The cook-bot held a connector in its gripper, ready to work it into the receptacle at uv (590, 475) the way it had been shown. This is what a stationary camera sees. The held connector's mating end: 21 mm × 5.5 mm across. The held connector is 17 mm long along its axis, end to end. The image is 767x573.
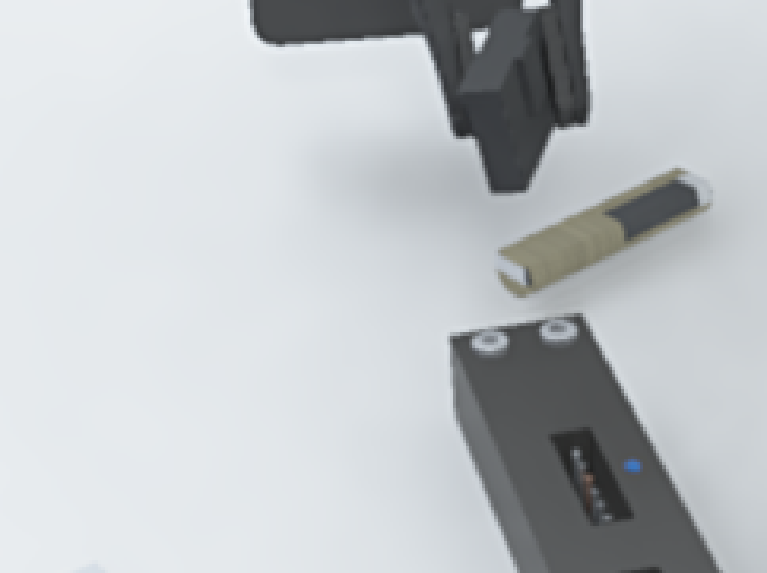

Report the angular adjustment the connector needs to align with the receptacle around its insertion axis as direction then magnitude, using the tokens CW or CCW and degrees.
CCW 29
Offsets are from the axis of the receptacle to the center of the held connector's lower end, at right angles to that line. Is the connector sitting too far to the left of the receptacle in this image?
Yes
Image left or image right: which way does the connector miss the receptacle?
Image left
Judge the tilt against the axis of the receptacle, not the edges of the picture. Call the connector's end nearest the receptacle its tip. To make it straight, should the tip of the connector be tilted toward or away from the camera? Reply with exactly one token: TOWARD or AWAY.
TOWARD
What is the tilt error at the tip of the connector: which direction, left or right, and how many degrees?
Right, 10°
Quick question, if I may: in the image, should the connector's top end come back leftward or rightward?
It should come back 10° rightward.
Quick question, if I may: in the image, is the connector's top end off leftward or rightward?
It is off 10° leftward.
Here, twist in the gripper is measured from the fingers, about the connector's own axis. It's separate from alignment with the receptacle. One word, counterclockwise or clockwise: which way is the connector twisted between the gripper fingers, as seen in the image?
clockwise
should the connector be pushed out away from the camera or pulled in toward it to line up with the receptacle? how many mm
pulled in toward the camera, 34.0 mm
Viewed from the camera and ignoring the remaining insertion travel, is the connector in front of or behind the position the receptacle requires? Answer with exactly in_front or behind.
behind
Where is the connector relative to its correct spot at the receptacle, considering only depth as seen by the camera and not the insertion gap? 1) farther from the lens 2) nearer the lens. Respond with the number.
1
